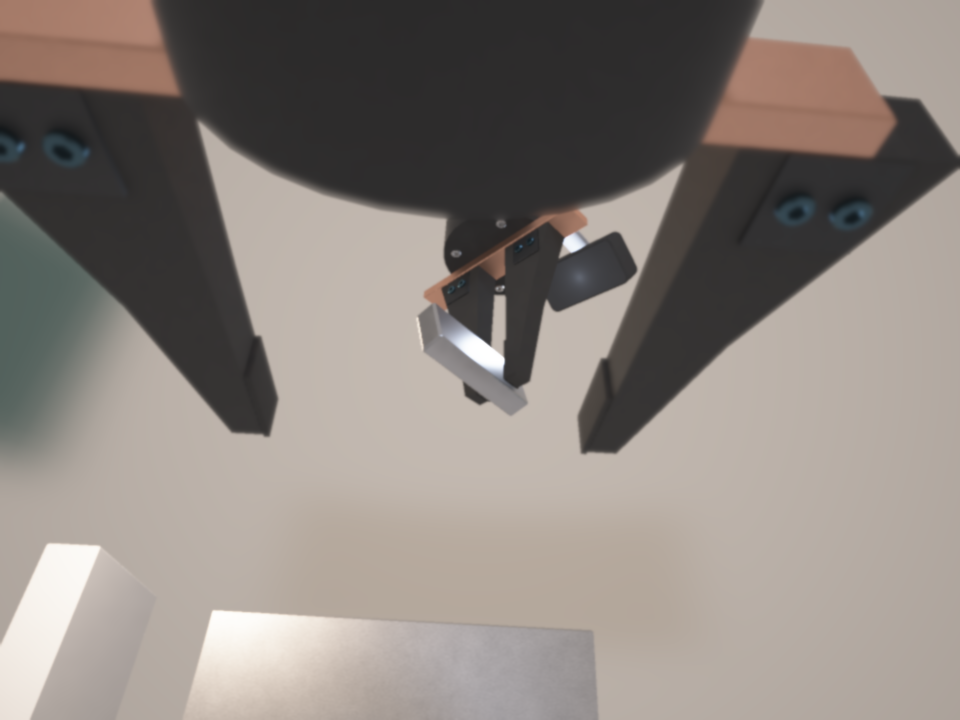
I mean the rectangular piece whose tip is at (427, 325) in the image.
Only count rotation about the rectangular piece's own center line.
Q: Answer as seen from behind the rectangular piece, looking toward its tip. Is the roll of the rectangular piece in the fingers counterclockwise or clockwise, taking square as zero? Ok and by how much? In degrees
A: Clockwise, 17°
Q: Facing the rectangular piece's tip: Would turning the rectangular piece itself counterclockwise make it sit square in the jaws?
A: No
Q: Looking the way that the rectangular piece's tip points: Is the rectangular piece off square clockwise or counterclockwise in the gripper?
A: Clockwise
